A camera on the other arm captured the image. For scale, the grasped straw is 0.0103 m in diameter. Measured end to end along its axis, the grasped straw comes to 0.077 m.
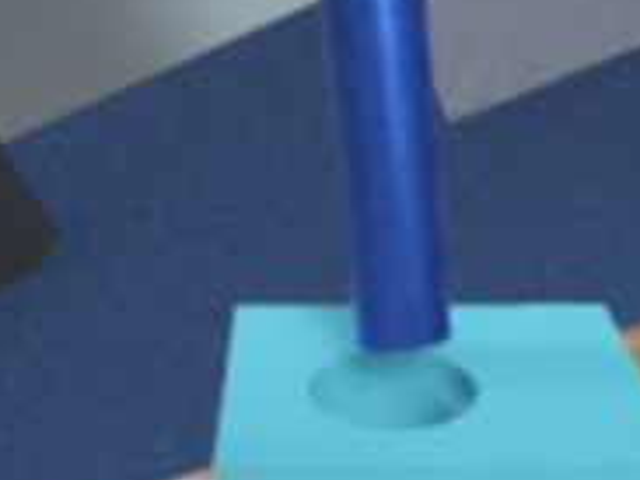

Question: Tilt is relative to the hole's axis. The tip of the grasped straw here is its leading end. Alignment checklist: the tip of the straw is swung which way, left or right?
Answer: right

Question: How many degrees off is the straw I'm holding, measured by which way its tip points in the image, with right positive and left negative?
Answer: 7.3°

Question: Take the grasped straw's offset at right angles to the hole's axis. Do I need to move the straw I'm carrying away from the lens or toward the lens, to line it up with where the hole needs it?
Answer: I need to move it toward the lens.

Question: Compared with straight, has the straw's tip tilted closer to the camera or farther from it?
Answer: Closer to the camera.

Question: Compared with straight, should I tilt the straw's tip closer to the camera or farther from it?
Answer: Farther from the camera.

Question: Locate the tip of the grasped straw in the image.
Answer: (404, 341)

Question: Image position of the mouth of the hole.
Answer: (393, 387)

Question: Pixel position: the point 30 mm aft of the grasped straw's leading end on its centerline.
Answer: (376, 31)

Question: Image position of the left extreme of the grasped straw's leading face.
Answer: (357, 346)

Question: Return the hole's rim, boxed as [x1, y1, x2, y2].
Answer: [308, 350, 478, 430]

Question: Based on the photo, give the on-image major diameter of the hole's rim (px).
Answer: 170 px

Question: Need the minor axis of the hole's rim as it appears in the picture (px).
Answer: 80 px

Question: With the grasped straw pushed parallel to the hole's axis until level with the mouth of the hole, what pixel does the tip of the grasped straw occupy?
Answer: (404, 362)
